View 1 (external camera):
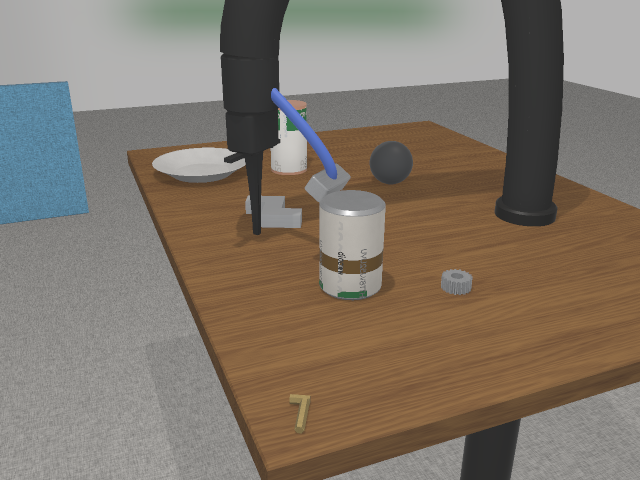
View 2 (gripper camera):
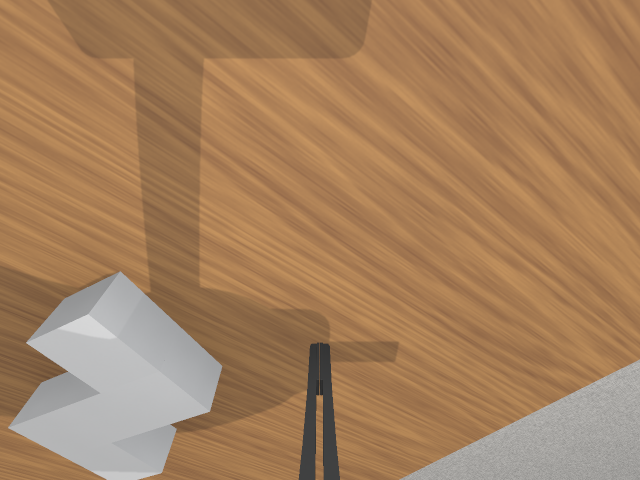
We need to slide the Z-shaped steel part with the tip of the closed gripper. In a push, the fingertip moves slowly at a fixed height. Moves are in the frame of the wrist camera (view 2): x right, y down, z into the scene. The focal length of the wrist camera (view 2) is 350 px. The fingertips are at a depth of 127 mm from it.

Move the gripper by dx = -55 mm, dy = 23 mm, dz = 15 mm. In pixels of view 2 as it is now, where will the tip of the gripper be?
[185, 394]

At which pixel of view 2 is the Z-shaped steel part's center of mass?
[118, 395]

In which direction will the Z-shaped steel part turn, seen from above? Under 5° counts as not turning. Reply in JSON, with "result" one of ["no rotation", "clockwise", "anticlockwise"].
{"result": "clockwise"}

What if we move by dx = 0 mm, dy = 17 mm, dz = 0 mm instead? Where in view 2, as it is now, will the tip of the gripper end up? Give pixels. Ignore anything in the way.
[319, 396]

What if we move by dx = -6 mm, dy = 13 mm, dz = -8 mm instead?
[301, 396]

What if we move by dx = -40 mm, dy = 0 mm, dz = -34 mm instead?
[167, 391]

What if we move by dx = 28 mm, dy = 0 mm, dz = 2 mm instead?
[396, 348]
